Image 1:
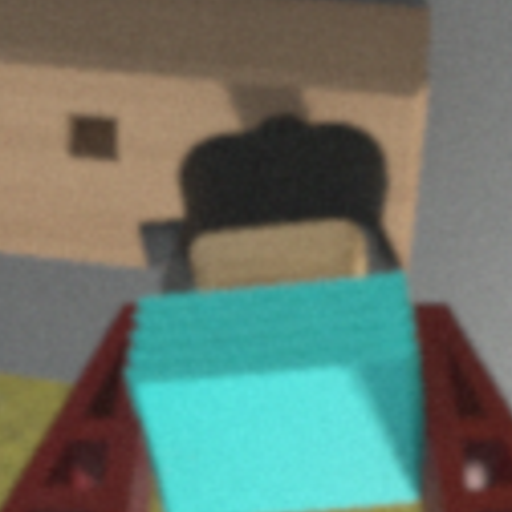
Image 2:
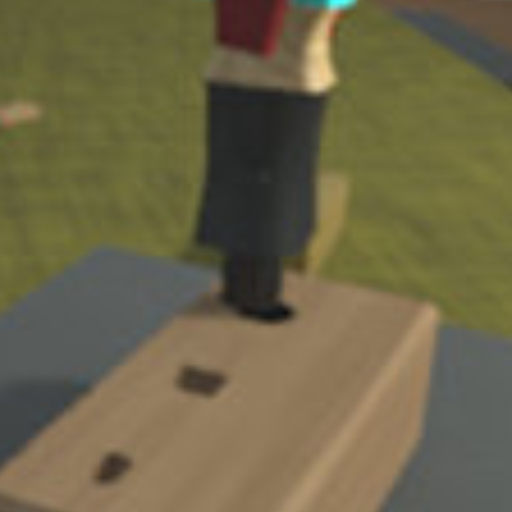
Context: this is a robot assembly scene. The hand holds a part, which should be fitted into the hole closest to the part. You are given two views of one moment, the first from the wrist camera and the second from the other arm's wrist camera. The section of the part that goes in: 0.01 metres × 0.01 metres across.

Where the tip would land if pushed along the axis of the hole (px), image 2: [249, 307]
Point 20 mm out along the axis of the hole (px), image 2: [275, 202]
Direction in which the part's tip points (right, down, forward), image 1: [0.00, -0.48, 0.88]
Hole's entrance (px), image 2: [265, 311]
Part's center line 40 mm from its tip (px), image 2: [270, 73]
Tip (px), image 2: [250, 303]

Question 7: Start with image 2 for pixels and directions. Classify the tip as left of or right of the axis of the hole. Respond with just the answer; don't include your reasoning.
Left

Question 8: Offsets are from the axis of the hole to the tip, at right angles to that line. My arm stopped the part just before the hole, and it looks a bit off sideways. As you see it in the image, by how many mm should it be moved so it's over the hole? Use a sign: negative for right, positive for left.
-2.7 mm

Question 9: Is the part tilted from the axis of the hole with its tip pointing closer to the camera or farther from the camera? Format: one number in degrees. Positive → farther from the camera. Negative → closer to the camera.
-7
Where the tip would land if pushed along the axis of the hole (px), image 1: [284, 139]

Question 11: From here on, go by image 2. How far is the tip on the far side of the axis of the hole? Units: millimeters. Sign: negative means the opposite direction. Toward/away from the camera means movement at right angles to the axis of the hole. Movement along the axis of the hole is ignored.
1.1
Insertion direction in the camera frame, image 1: [0.12, -0.51, 0.85]
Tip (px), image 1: [283, 141]
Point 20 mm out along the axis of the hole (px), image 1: [265, 229]
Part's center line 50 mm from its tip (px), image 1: [283, 347]
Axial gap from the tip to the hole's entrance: 0.7 mm
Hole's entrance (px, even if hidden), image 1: [282, 155]

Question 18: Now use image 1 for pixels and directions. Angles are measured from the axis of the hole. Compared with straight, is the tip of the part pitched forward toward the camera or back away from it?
The tip is pitched back away from the camera.
